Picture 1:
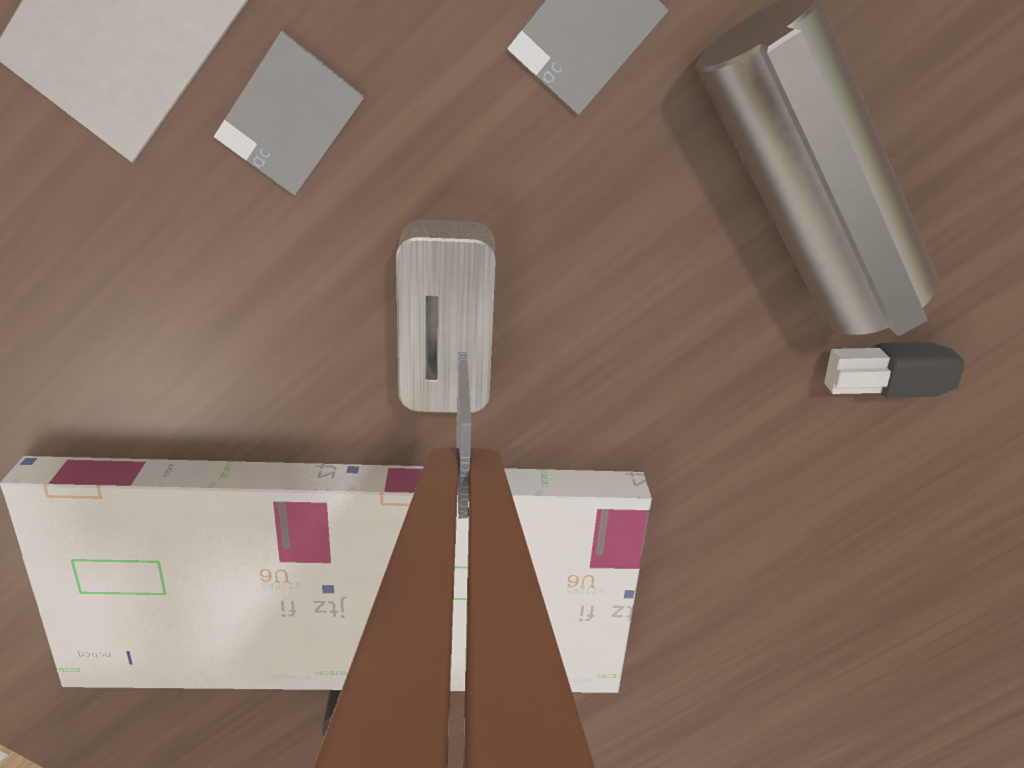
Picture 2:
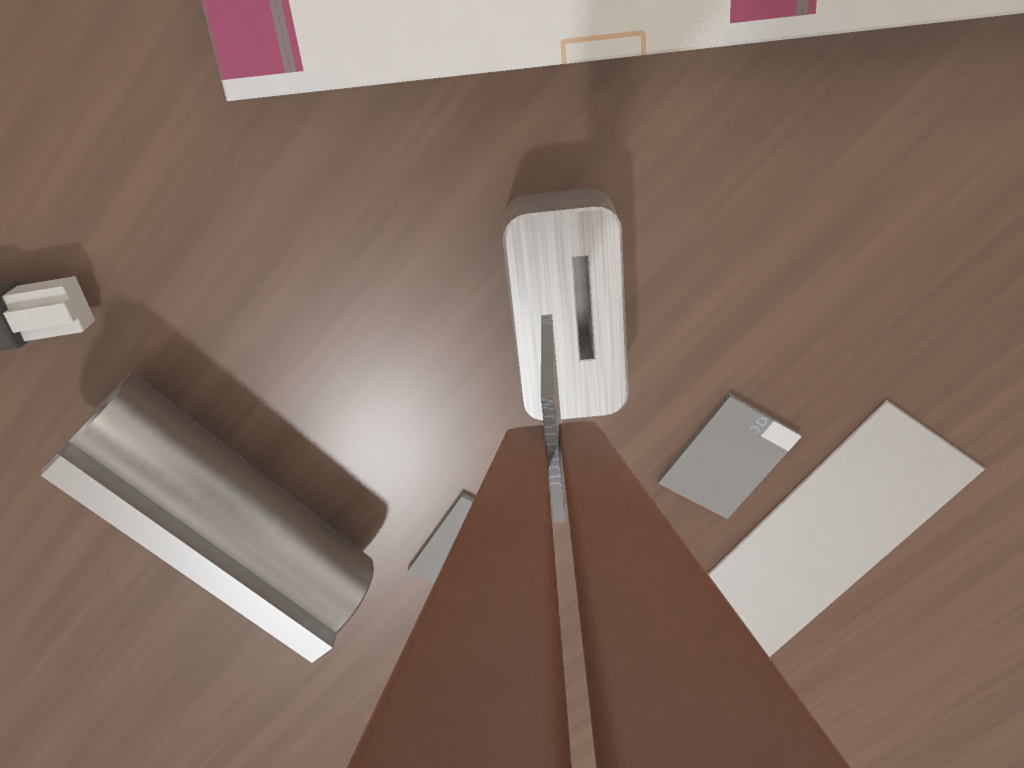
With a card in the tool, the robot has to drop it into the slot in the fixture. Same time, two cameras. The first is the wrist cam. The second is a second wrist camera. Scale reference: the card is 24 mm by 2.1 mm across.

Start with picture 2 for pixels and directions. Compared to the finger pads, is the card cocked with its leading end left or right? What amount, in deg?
right, 2 degrees
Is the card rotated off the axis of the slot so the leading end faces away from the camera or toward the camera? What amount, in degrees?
away, 1 degree
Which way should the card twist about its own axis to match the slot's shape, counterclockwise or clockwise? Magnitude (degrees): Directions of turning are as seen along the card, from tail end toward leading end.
0 degrees
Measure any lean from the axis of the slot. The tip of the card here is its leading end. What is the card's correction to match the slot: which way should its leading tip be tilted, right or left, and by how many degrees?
Left, 2 degrees
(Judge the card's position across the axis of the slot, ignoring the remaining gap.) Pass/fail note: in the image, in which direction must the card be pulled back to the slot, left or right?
Right
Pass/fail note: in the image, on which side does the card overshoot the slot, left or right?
Left
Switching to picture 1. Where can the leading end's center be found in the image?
[461, 396]
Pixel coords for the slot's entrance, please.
[431, 339]
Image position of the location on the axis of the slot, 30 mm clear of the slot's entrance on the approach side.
[425, 393]
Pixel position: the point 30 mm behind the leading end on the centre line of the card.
[464, 467]
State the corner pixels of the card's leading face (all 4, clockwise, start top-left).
[458, 351], [467, 351], [464, 438], [456, 437]
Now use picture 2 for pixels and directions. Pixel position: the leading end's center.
[551, 371]
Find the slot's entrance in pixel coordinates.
[584, 310]
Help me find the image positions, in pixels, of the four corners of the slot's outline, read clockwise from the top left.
[572, 258], [588, 256], [594, 359], [580, 360]
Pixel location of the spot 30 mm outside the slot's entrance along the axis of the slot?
[597, 371]
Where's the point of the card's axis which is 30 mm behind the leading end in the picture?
[553, 455]
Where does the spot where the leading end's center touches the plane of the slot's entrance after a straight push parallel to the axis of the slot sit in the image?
[545, 311]
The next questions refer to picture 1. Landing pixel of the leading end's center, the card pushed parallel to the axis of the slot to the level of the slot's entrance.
[463, 343]
